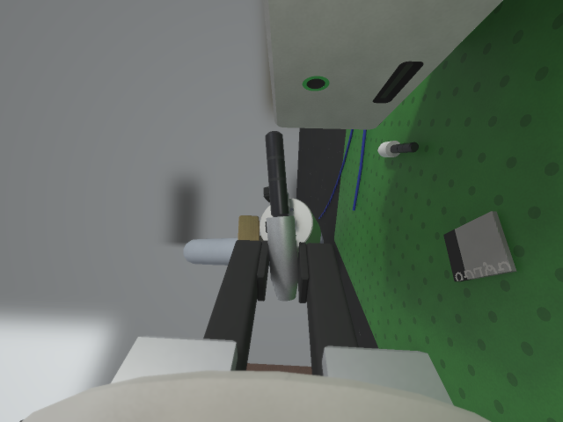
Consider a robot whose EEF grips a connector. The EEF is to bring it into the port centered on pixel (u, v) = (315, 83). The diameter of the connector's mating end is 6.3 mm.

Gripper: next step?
Swing the connector's tail end 6 degrees left, pivoting on its tip. Shift the connector 14 mm right. Then slide it straight in.

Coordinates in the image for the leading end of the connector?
(273, 133)

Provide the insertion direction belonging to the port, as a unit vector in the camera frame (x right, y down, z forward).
[0.04, -1.00, 0.03]

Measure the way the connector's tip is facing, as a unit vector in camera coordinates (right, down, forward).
[-0.08, -1.00, 0.04]

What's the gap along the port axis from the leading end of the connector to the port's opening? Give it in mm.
18 mm

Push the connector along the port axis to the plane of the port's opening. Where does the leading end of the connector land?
(275, 84)

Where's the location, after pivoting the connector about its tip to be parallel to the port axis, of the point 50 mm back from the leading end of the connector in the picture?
(268, 274)
